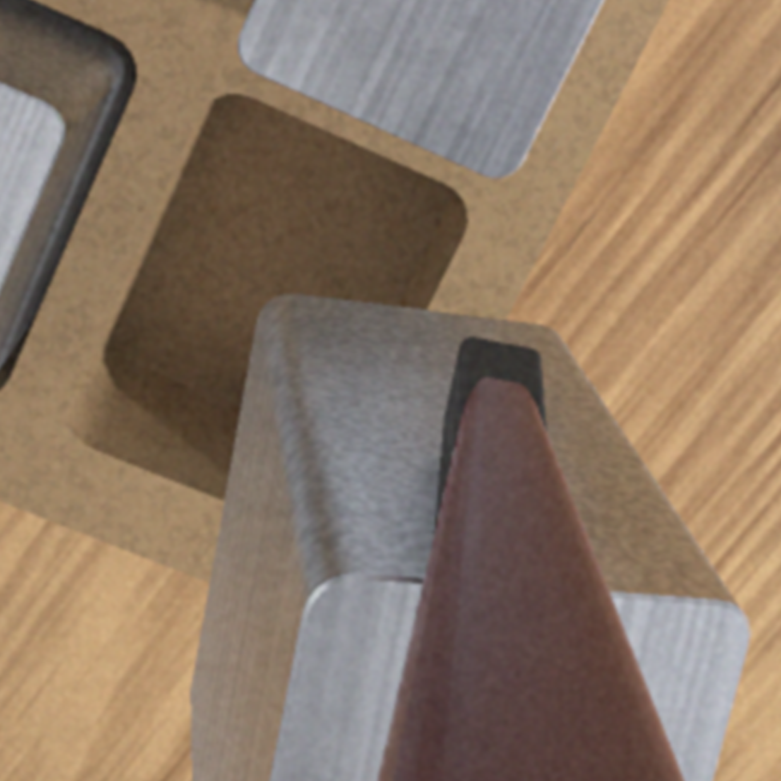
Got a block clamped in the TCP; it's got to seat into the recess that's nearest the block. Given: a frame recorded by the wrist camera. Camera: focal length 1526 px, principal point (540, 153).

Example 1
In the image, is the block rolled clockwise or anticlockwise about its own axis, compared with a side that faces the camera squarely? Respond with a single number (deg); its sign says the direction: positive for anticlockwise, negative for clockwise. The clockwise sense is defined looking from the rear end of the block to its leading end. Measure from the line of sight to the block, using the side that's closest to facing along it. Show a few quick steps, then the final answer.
Across its leading end, its midline runs from (222, 508) to (522, 533)
Square to the camera, that would run from (225, 567) to (522, 477)
So it's rolled about 24° clockwise
=> -24
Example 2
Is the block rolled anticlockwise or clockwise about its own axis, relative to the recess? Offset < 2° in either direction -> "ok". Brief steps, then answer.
Across its leading end, its midline runs from (222, 508) to (522, 533)
Matched to the recess, that would run from (233, 475) to (511, 565)
So it's rolled about 14° anticlockwise
=> Anticlockwise
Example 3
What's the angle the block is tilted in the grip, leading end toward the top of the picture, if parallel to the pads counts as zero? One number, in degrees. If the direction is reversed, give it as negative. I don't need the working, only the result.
-3
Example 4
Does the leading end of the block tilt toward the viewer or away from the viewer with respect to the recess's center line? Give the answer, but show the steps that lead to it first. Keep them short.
Leading end at (376, 521)
20 mm back along its center line: (402, 617)
If it were straight, that would be at (366, 623)
The difference has a component of 9.3 px toward the viewer
At about 8.95 px/mm, that's 9.3 / 8.95 = 1.0 mm
Its rear end leans asin(1.0 / 20) = 3° that way, so its leading end points away from the viewer
=> Away
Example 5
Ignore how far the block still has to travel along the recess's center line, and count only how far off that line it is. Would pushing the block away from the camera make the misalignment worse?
Yes
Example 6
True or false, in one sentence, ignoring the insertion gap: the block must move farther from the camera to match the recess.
False, it must not move farther from the camera.
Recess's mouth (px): (266, 319)
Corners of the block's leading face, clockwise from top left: (262, 288), (569, 326), (478, 729), (185, 715)
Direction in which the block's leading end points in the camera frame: [-0.23, -0.25, 0.94]
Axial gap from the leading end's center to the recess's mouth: 39.5 mm
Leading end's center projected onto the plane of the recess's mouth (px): (391, 376)
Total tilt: 10°
